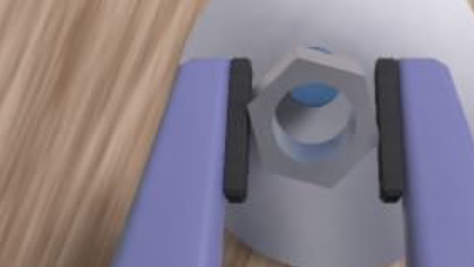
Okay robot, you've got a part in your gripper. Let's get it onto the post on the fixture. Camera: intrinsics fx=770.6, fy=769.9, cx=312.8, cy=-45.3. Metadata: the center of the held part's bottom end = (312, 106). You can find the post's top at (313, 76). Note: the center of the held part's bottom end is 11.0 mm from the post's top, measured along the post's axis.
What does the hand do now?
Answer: Tilt the part's rear end 13° toward the top of the picture, pivoting on its leading end. Shift the part 0.32 cm toward the top of the picture. Then slide it straight on.

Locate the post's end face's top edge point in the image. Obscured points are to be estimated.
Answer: (313, 47)

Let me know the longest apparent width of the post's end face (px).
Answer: 60 px

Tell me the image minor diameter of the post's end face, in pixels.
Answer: 59 px

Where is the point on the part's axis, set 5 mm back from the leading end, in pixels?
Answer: (313, 118)

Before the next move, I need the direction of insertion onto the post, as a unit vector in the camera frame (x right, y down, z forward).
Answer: [0.00, 0.15, 0.99]

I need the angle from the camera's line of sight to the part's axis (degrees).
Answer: 16°

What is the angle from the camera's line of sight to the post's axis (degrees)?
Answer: 0°

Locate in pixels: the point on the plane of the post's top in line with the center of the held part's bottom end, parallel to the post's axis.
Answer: (312, 102)

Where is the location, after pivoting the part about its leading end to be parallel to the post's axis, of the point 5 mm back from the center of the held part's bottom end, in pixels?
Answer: (312, 108)
